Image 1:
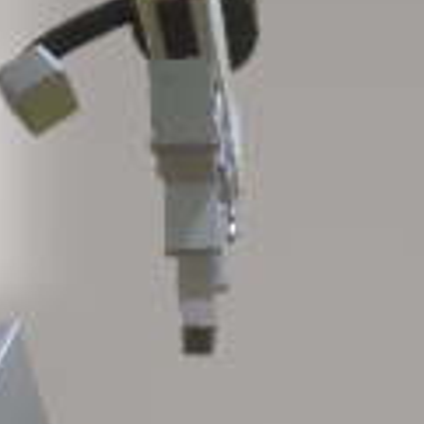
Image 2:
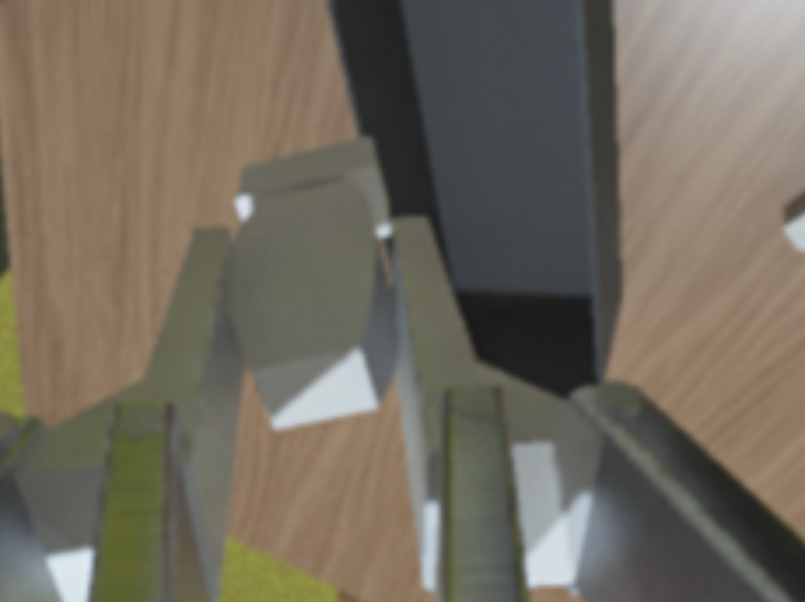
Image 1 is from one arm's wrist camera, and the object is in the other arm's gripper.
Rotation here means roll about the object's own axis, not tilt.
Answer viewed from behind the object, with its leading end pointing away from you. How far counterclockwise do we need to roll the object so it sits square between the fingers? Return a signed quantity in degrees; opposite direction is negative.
-12

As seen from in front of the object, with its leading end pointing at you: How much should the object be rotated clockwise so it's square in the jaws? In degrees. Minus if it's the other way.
-12

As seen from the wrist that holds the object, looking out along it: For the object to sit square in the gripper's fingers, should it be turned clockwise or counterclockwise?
clockwise
